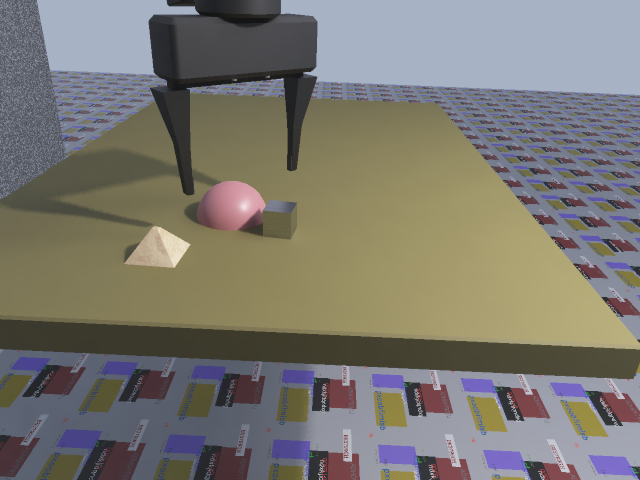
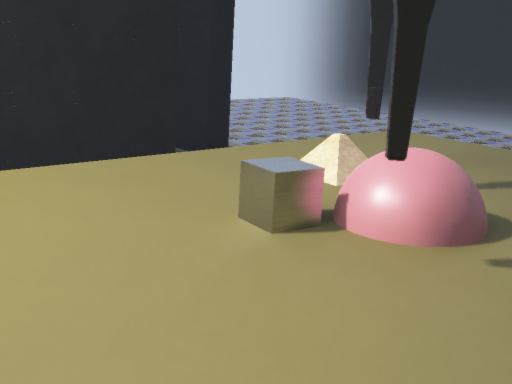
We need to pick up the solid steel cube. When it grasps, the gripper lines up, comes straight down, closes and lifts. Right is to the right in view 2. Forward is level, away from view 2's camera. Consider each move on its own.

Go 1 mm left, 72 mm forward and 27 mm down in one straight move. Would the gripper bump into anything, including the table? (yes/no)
yes

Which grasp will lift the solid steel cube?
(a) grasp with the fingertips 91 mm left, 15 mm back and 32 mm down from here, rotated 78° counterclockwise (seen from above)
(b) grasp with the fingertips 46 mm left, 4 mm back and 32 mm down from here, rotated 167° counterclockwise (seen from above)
(b)

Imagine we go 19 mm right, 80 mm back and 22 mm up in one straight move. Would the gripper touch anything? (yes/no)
no

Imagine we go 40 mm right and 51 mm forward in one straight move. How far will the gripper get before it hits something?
All the way
